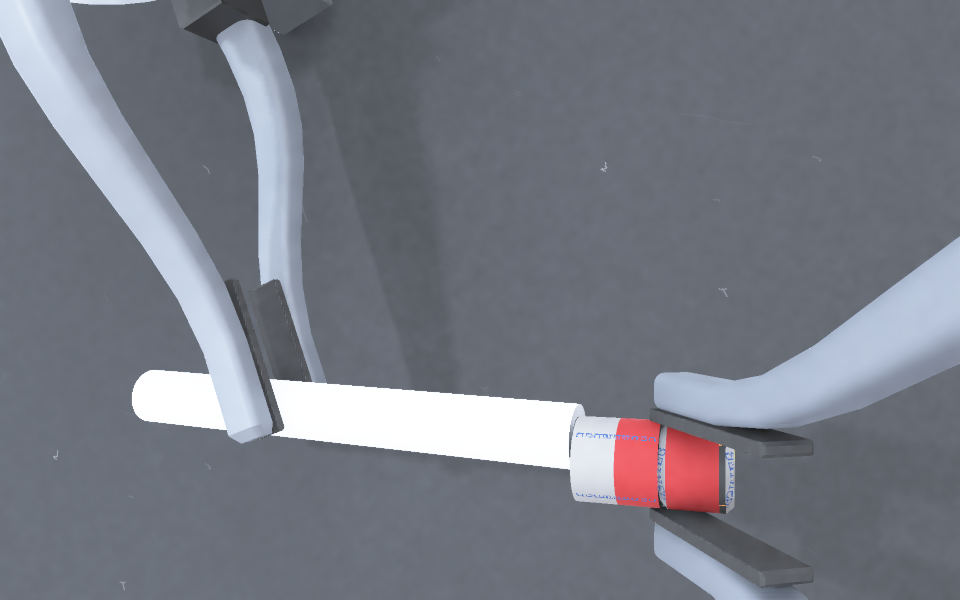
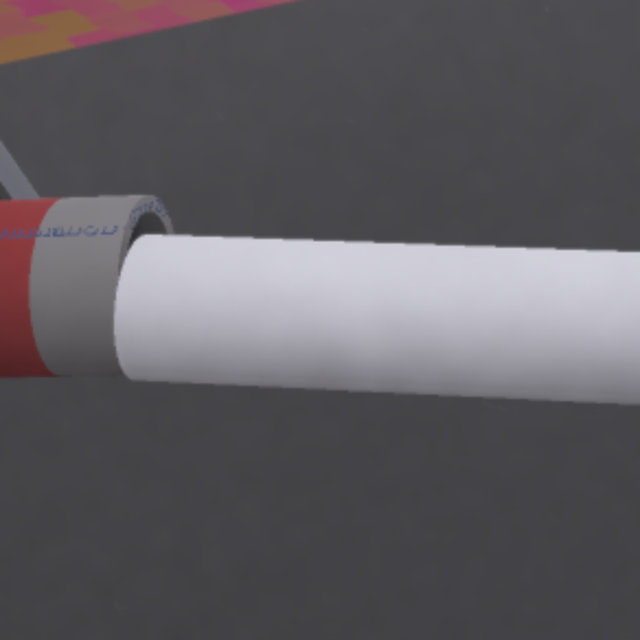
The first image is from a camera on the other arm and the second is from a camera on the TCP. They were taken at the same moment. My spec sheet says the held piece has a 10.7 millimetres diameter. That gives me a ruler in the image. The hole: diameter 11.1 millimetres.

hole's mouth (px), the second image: (150, 283)
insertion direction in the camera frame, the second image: [-0.99, 0.05, 0.12]
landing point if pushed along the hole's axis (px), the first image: (580, 437)
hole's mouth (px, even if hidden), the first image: (579, 458)

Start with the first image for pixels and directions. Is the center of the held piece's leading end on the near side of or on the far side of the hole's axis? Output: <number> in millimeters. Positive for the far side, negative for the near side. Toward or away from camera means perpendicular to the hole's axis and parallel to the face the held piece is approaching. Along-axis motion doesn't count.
+0.5
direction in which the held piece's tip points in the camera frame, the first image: [0.92, 0.03, -0.39]
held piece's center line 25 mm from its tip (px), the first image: (440, 423)

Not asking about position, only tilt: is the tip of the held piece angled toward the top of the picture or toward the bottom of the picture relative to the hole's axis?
down

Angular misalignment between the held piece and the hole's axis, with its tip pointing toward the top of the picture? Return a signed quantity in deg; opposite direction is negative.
-2

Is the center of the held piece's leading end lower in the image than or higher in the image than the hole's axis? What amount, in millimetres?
higher, 3.4 mm
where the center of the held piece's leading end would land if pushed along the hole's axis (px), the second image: (135, 307)
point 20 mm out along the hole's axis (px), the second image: (405, 275)
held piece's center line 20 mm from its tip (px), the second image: (403, 318)
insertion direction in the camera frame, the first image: [0.94, 0.00, -0.33]
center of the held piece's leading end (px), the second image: (142, 306)
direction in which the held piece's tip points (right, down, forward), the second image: [-0.99, -0.01, 0.14]

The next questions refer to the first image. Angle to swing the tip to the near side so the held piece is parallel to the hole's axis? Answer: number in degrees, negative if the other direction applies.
-3

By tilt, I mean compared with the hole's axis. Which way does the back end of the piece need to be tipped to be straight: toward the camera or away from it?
The back end needs to be tipped toward the camera.
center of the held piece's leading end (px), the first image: (577, 436)
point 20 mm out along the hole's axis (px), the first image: (463, 450)

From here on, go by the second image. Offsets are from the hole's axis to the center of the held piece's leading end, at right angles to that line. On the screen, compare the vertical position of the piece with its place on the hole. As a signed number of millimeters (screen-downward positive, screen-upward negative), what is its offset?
+1.7 mm

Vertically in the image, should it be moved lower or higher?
Higher
